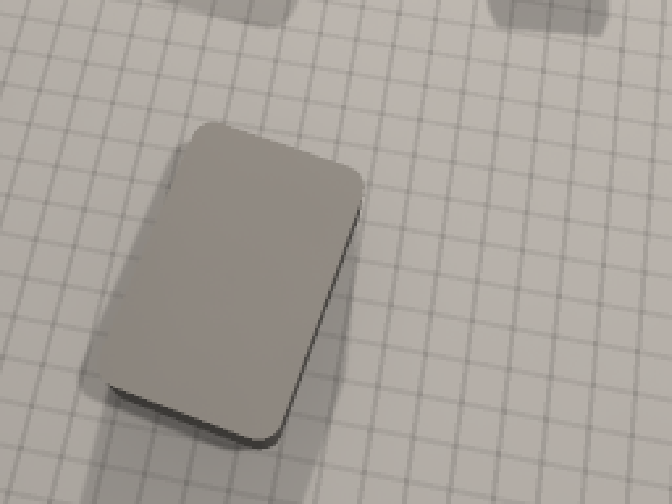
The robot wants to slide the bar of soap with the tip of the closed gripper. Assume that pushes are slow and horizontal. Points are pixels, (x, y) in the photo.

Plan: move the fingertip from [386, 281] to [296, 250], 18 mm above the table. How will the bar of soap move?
It slides, and turns counterclockwise by about 20° (seen from above).
